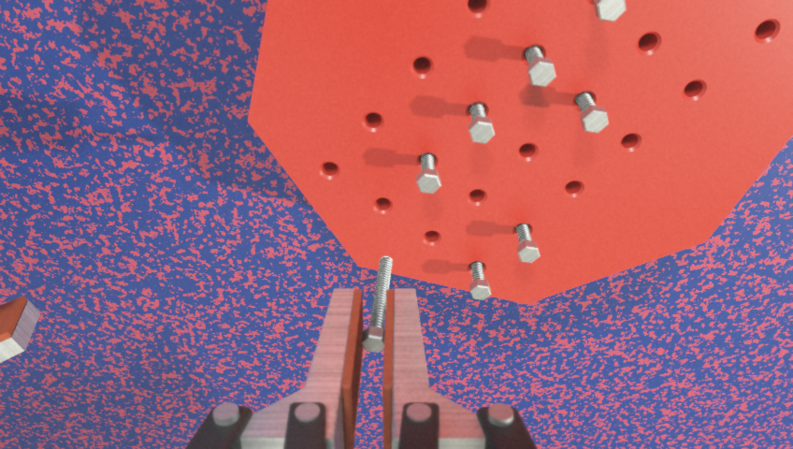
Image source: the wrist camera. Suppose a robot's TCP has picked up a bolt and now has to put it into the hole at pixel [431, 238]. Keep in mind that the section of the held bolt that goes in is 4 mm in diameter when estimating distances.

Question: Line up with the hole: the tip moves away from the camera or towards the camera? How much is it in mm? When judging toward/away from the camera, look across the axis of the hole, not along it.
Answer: 5.0 mm away
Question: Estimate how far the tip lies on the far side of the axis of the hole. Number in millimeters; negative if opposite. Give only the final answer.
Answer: -5.0
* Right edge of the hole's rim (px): (439, 237)
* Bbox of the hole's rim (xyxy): [424, 232, 439, 243]
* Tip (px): (386, 260)
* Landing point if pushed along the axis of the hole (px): (387, 227)
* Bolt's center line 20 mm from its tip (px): (379, 308)
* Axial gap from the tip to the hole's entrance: 16.3 mm
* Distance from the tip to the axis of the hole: 15.4 mm
